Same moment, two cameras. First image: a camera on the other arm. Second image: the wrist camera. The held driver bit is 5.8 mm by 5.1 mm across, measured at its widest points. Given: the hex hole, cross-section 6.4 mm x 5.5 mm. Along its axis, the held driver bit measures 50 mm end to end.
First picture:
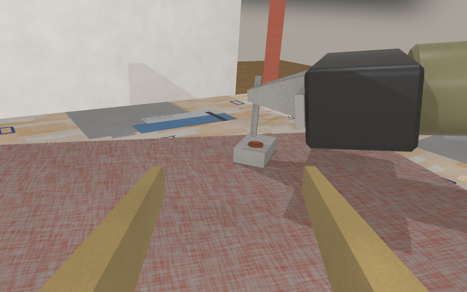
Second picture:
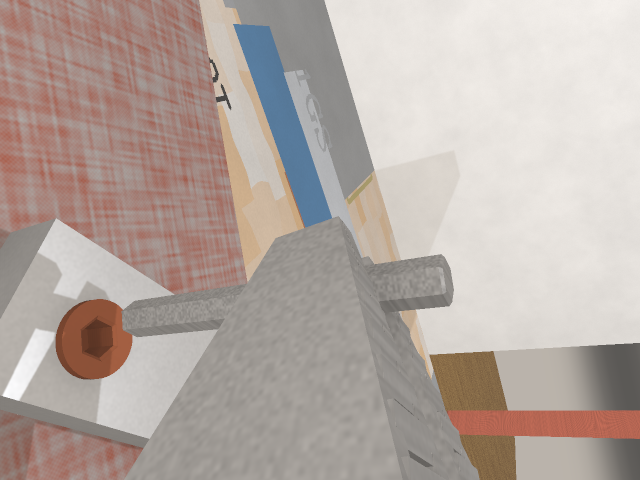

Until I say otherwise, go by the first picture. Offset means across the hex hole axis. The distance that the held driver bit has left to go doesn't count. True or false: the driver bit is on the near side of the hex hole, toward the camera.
False

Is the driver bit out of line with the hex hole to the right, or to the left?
left
